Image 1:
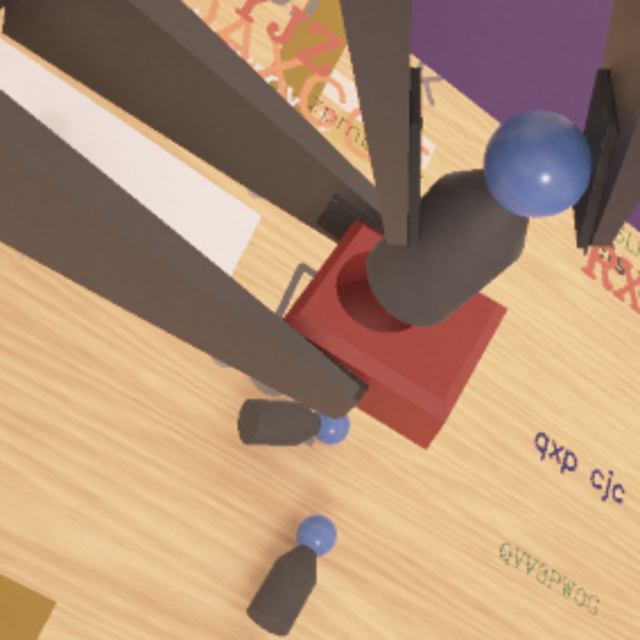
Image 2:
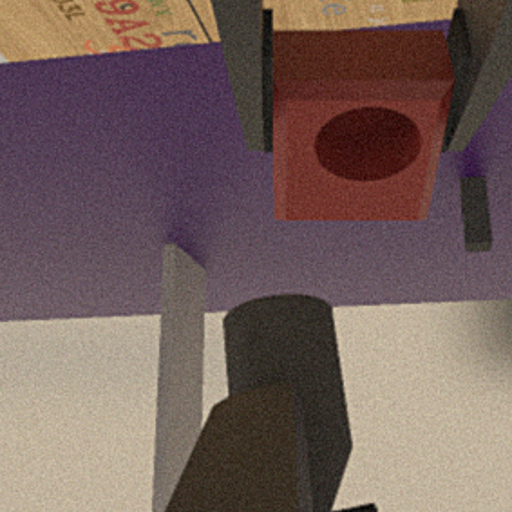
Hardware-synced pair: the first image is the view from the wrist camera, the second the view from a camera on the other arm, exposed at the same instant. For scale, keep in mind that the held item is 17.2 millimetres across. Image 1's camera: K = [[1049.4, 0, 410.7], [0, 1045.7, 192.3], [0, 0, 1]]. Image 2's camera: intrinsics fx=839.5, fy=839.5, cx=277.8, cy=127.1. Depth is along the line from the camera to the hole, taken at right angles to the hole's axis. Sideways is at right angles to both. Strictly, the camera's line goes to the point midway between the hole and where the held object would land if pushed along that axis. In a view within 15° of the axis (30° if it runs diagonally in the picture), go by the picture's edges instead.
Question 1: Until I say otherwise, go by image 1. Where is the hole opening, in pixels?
(383, 290)

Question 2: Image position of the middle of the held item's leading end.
(410, 281)

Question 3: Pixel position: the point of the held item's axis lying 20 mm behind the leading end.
(475, 221)

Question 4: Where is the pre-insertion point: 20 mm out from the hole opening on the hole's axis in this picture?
(408, 235)

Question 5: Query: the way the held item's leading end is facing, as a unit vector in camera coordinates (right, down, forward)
[-0.49, 0.52, 0.70]

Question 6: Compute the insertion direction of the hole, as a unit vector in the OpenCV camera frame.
[-0.26, 0.58, 0.77]

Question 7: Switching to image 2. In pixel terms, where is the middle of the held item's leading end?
(277, 313)

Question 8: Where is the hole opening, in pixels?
(368, 145)

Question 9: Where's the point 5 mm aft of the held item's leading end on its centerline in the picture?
(281, 344)

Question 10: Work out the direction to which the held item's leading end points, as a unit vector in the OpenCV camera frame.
[-0.11, -0.84, 0.52]

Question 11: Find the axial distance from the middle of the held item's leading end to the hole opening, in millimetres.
31

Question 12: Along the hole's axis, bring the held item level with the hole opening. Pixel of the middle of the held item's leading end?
(277, 167)

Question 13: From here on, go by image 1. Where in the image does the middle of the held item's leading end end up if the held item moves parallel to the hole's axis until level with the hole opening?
(369, 364)

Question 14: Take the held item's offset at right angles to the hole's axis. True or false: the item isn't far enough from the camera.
True

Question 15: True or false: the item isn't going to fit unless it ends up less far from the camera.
False

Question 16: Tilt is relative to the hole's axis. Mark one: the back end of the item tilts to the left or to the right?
right

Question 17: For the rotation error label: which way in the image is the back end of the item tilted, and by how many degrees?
Right, 14°
